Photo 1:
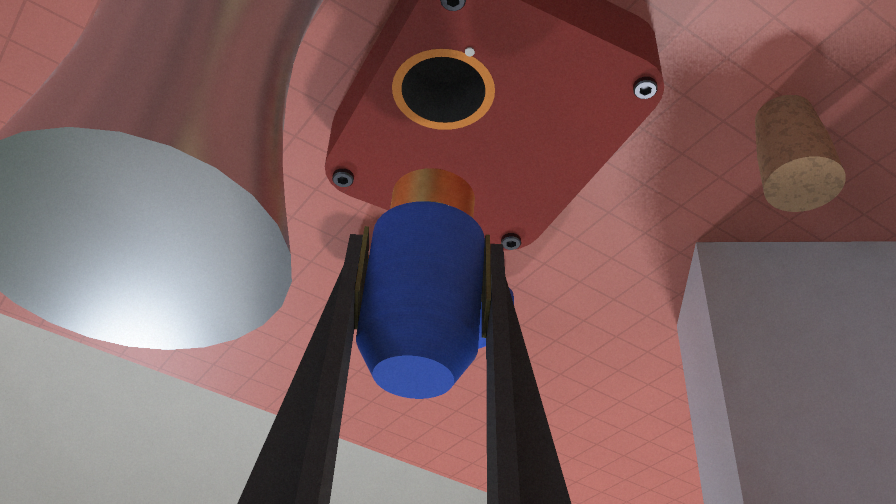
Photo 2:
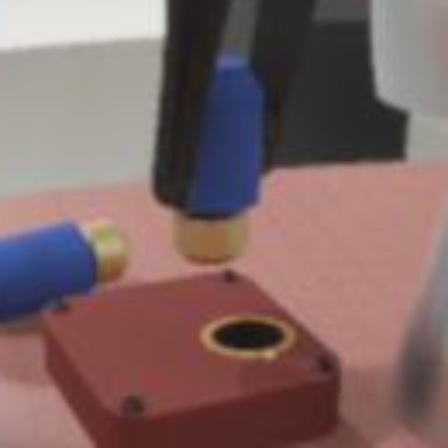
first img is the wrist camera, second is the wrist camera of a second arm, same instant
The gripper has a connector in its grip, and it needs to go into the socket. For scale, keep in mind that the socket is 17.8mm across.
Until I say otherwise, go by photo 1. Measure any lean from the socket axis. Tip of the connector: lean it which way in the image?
Left
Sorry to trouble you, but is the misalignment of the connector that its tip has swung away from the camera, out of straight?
No
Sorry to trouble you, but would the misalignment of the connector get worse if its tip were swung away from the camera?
No
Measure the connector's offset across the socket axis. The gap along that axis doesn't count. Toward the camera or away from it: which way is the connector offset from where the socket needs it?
Away
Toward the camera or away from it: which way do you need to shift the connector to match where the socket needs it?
Toward
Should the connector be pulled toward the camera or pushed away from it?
pulled
